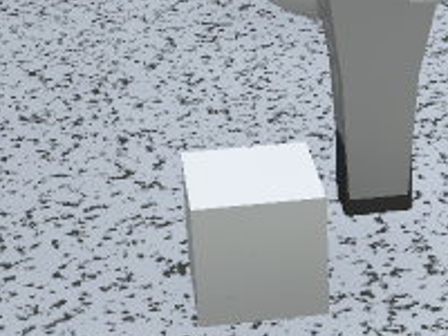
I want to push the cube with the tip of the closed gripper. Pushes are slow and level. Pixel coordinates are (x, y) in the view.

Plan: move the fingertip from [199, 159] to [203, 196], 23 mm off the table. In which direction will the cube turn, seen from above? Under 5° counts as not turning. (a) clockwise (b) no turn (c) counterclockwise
c
